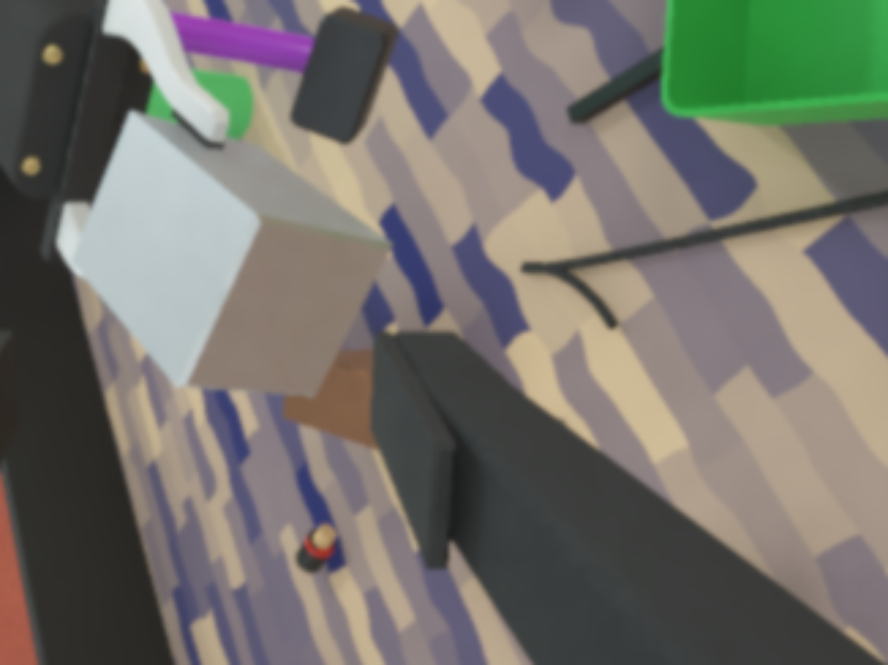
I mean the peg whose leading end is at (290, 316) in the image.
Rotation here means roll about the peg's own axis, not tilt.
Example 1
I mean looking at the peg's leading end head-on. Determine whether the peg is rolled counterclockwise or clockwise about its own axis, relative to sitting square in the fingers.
Clockwise
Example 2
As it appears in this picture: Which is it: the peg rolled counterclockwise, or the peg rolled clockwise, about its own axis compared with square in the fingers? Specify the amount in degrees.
Clockwise, 11°
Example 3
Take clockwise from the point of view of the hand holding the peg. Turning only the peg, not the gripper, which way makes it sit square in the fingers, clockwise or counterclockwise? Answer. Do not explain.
Clockwise
